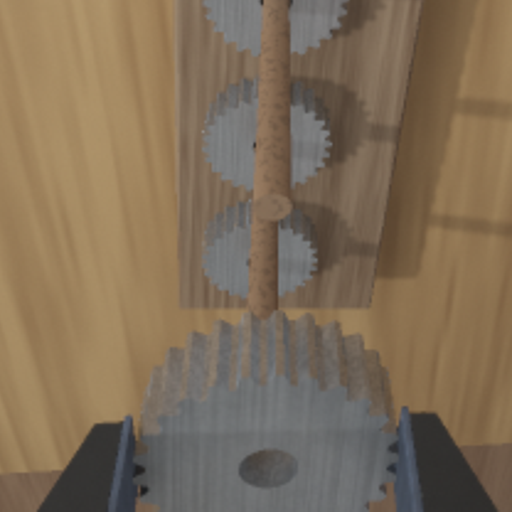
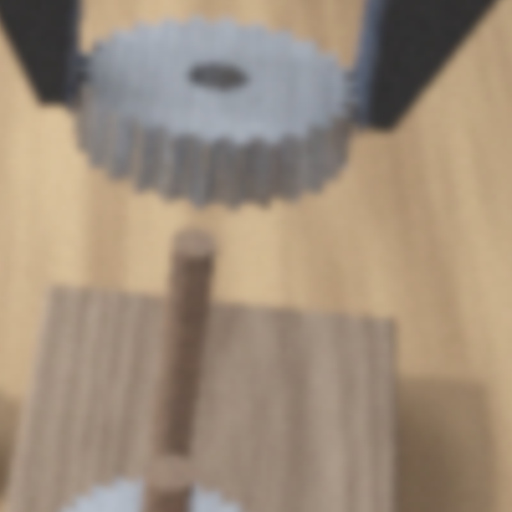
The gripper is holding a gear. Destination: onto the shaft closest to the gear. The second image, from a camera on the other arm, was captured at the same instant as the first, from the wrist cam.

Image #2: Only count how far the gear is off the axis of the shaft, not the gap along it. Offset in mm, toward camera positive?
8.9 mm
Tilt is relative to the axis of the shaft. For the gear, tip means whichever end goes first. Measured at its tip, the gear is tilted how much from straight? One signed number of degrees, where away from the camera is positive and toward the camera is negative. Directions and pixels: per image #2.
-6°
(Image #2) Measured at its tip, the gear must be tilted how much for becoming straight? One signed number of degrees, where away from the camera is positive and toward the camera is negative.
+6°
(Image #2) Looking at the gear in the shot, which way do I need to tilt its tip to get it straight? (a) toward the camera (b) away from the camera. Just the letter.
b
